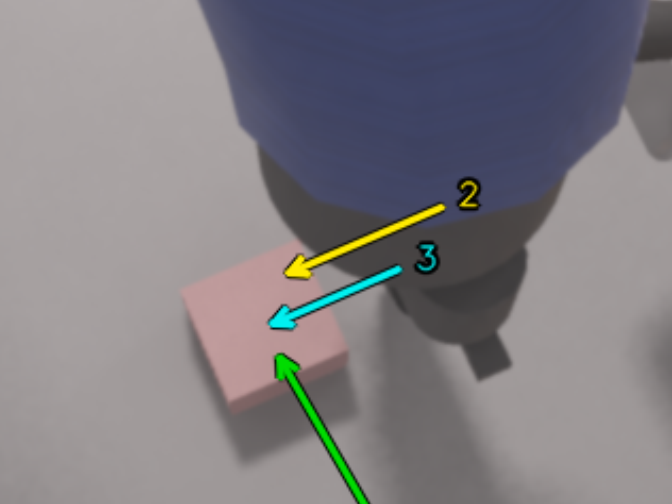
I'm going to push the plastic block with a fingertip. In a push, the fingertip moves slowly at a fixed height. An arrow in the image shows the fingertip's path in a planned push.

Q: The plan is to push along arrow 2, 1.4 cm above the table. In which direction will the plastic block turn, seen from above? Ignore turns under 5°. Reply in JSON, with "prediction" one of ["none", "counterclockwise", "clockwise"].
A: {"prediction": "counterclockwise"}
